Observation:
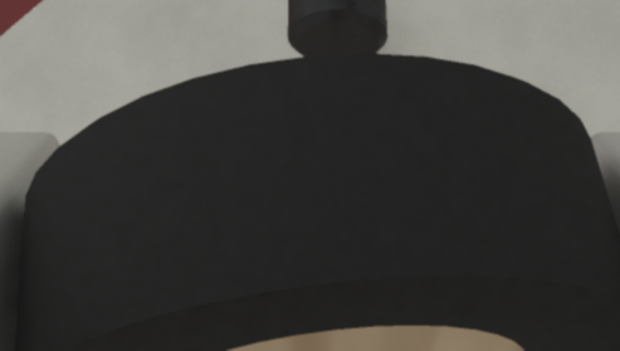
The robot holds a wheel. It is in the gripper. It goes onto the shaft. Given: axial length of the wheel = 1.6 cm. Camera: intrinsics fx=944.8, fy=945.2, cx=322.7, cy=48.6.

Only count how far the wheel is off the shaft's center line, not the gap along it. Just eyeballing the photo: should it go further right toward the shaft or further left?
It should go further right.

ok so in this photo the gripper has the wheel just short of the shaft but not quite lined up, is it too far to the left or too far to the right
too far to the left

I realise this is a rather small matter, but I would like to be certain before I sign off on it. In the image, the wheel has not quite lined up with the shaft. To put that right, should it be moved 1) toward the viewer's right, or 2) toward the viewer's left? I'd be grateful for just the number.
1

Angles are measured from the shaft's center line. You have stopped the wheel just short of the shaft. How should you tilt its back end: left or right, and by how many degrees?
Left, 6°

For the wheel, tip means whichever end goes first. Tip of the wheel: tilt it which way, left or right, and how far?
6° to the right

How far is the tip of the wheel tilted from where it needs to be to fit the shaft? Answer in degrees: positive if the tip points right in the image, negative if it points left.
-6°

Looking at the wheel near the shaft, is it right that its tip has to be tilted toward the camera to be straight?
Yes
